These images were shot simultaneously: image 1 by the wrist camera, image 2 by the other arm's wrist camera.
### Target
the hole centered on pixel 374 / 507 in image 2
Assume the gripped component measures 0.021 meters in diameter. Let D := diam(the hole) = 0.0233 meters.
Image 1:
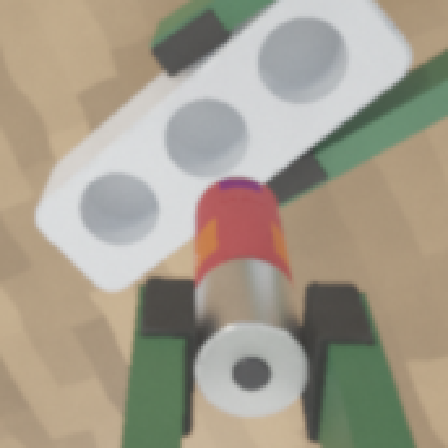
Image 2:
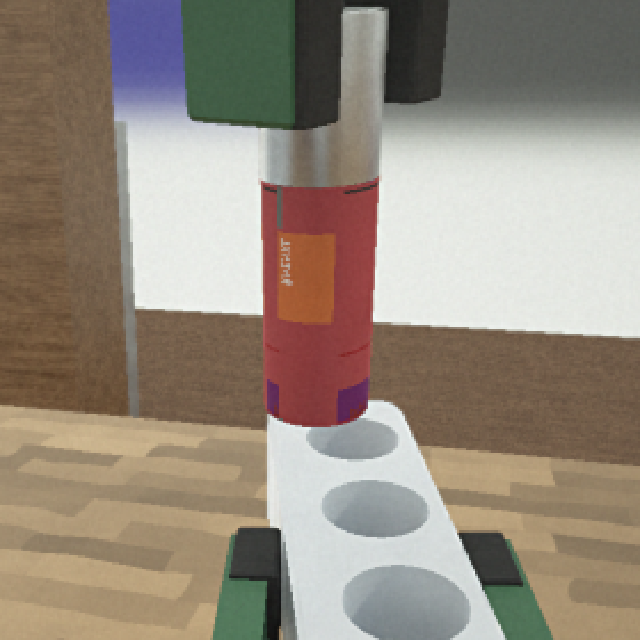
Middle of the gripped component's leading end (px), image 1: (236, 213)
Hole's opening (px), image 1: (206, 139)
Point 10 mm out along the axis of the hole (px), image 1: (206, 152)
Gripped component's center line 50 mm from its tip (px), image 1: (246, 316)
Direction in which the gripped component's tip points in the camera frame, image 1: [0.10, -0.43, 0.90]
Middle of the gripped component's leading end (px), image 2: (316, 405)
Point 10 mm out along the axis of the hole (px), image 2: (377, 467)
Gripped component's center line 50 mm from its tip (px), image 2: (320, 143)
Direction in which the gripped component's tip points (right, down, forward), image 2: [0.04, 0.85, 0.52]
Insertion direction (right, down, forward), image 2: [0.03, 0.86, 0.51]
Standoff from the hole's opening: 24.5 mm
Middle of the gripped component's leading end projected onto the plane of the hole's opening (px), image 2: (313, 506)
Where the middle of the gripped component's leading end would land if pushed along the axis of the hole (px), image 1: (234, 176)
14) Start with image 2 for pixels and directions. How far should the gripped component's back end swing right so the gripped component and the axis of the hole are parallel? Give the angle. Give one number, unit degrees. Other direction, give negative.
1
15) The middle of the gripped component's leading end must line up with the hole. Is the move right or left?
Right
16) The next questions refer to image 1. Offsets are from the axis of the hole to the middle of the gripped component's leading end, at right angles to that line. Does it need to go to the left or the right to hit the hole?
left
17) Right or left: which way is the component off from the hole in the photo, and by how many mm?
Right, 7.5 mm
